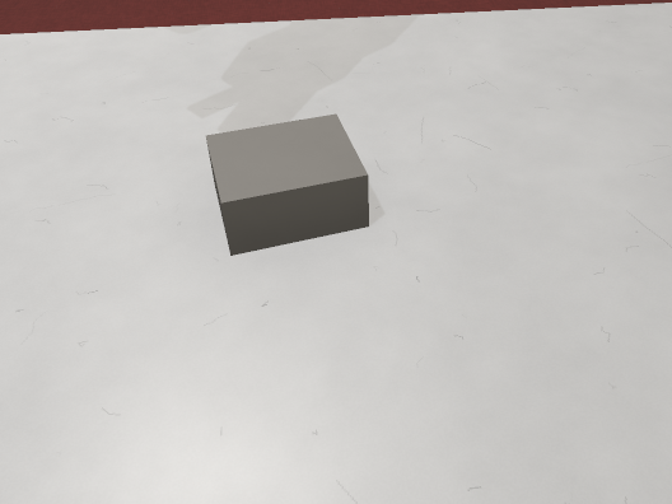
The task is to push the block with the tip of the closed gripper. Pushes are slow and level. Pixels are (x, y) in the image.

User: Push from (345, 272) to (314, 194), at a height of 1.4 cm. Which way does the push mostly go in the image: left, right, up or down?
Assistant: up

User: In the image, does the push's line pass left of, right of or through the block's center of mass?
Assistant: Right of it

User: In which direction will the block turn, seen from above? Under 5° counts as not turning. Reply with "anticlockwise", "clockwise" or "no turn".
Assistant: anticlockwise
